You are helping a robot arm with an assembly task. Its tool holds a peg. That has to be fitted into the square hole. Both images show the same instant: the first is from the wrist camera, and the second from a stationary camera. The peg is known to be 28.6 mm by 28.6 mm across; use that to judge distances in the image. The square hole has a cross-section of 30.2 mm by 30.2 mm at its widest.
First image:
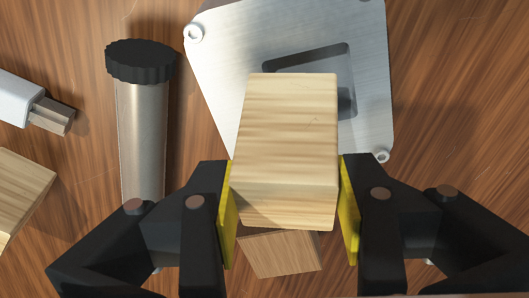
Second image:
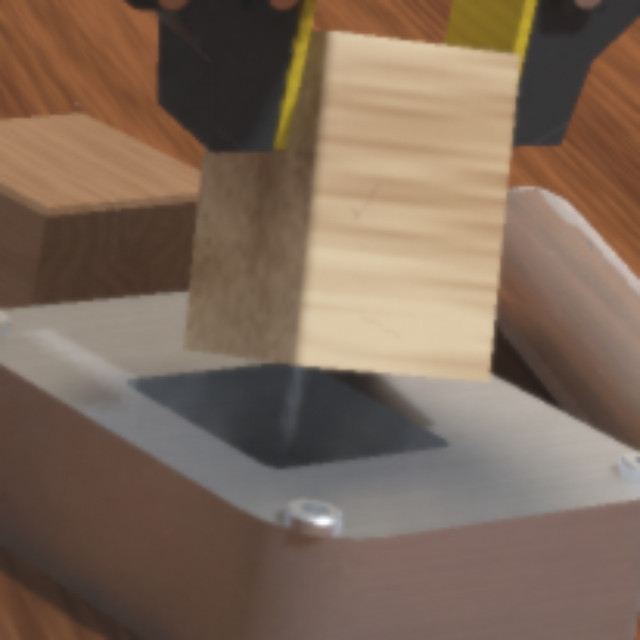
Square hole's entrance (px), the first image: (311, 90)
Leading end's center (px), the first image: (293, 103)
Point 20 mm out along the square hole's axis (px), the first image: (315, 121)
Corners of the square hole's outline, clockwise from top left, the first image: (260, 62), (348, 40), (358, 117), (280, 132)
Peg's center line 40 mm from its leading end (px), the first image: (284, 206)
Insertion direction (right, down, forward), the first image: [0.04, -0.61, 0.79]
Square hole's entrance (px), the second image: (287, 412)
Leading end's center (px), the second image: (334, 365)
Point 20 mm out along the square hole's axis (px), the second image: (314, 261)
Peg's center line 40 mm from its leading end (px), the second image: (365, 47)
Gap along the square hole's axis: 0.006 m
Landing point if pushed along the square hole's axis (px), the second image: (327, 406)
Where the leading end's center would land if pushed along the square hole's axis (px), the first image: (292, 96)

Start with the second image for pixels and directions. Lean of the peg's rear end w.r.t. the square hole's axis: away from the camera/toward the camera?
Away

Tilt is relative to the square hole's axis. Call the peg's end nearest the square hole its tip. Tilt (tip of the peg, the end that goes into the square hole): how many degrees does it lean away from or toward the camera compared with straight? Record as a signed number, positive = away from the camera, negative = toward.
-17°

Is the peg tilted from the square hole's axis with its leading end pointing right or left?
Right

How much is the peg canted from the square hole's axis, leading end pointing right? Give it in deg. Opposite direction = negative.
+5

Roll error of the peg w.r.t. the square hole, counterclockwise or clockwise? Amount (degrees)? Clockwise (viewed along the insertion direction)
Clockwise, 11°

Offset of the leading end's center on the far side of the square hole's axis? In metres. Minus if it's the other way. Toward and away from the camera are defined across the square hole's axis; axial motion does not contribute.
+0.005
